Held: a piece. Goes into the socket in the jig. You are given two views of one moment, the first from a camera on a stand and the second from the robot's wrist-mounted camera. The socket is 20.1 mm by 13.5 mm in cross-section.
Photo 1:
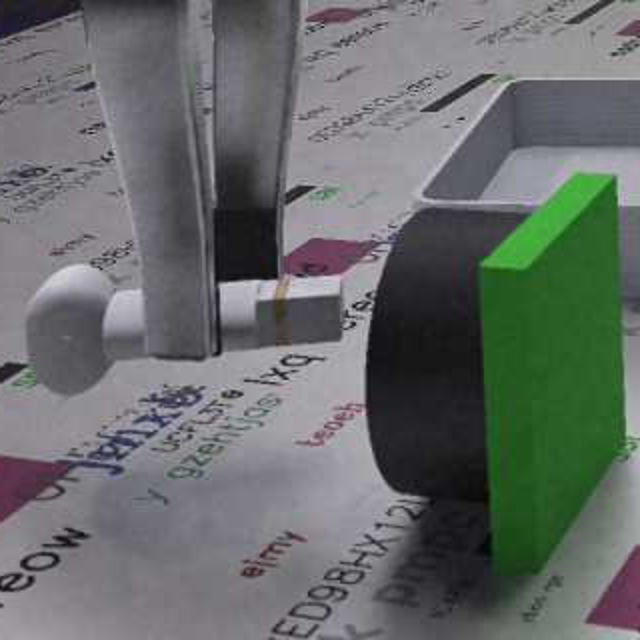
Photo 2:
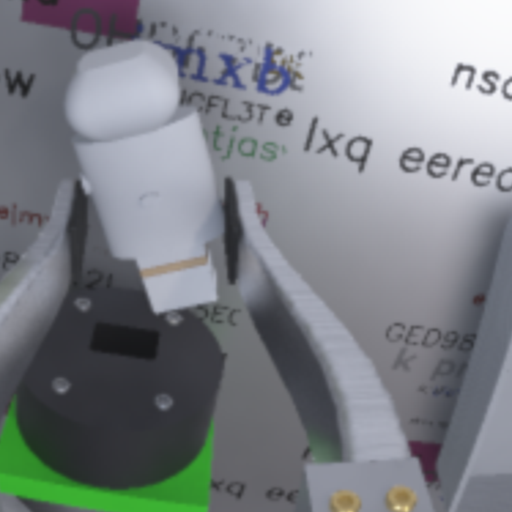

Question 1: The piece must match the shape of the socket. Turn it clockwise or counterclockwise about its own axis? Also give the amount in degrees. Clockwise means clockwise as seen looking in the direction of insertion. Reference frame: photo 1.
5.0 degrees clockwise
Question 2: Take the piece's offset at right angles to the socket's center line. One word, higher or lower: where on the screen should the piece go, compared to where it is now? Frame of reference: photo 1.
lower
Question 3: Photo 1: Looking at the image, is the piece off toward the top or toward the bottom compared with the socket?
It's off toward the top of the image.
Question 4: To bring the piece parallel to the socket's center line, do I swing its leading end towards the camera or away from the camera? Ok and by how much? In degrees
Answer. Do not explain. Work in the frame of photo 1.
20.0 degrees towards
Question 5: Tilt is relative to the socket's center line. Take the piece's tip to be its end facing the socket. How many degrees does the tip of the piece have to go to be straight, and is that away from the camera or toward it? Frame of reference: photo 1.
20.0°, toward the camera
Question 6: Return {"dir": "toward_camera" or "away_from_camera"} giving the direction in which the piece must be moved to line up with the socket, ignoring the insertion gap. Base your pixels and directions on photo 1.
{"dir": "toward_camera"}
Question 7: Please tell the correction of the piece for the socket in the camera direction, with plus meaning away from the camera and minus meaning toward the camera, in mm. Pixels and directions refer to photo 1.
-11.2 mm
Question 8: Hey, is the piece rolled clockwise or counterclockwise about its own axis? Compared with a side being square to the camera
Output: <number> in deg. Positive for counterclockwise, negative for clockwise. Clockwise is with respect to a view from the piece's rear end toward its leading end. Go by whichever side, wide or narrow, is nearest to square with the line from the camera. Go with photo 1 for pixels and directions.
-15.1
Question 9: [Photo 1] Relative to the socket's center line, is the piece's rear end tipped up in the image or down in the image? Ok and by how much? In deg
9.3 degrees down
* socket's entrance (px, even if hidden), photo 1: (424, 371)
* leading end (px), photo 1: (341, 307)
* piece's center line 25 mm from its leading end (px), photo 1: (233, 316)
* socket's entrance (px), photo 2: (125, 340)
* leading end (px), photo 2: (185, 295)
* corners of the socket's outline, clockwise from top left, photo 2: (95, 321), (160, 331), (156, 361), (88, 350)
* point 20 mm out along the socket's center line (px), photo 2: (131, 289)
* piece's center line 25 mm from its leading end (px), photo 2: (162, 218)
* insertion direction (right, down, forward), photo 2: [-0.11, 0.88, 0.46]
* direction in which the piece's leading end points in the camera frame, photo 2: [0.26, 0.88, 0.39]
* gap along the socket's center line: 26.3 mm
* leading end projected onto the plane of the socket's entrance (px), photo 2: (173, 364)
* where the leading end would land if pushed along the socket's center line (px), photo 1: (447, 315)
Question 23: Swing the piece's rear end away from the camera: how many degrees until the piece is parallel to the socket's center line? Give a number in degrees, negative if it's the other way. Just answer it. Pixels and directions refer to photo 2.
-1.1
